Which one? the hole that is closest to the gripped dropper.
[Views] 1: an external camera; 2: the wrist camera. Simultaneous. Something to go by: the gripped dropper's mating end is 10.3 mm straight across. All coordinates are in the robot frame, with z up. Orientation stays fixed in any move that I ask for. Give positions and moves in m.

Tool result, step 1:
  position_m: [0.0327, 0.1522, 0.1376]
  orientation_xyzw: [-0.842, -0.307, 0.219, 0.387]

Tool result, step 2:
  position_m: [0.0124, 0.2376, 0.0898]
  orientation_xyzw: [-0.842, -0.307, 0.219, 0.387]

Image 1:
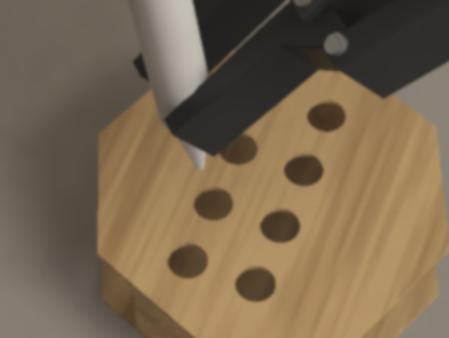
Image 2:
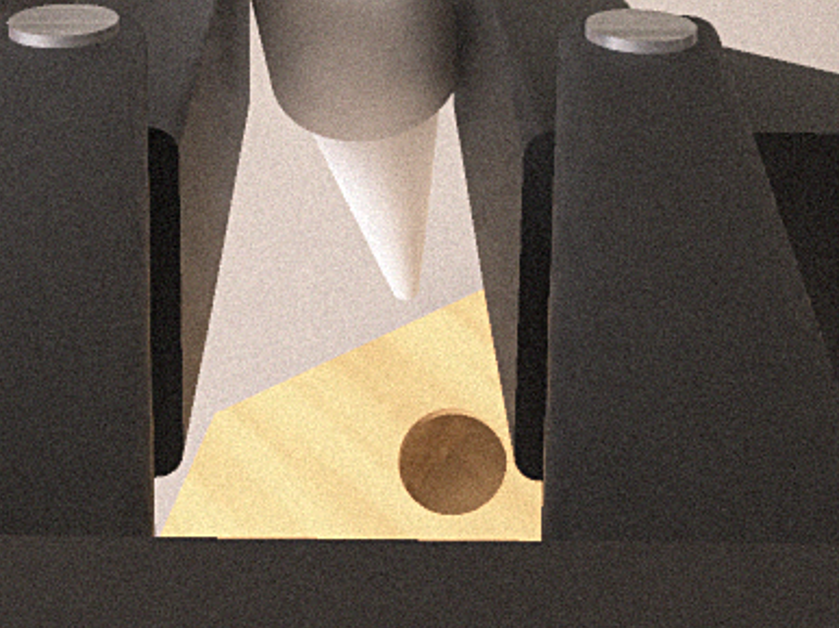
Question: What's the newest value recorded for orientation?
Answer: [-0.842, -0.307, 0.219, 0.387]
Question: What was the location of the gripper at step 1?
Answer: [0.0327, 0.1522, 0.1376]
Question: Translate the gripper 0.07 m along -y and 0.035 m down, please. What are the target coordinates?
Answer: [0.0124, 0.1676, 0.0548]
